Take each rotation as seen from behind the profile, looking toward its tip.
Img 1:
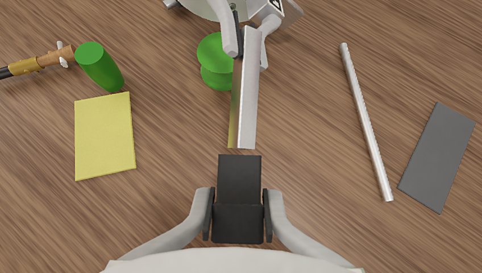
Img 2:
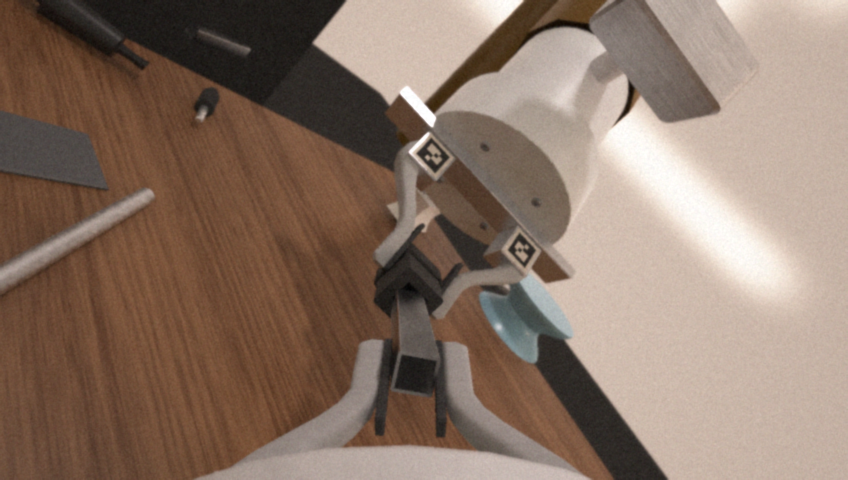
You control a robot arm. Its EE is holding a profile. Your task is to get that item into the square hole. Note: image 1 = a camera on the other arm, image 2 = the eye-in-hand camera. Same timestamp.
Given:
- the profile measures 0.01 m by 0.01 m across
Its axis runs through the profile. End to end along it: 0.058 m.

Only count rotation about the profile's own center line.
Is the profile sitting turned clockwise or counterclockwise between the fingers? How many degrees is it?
clockwise, 10.5°

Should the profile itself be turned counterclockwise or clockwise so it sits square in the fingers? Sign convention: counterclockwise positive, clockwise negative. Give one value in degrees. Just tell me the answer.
10.5
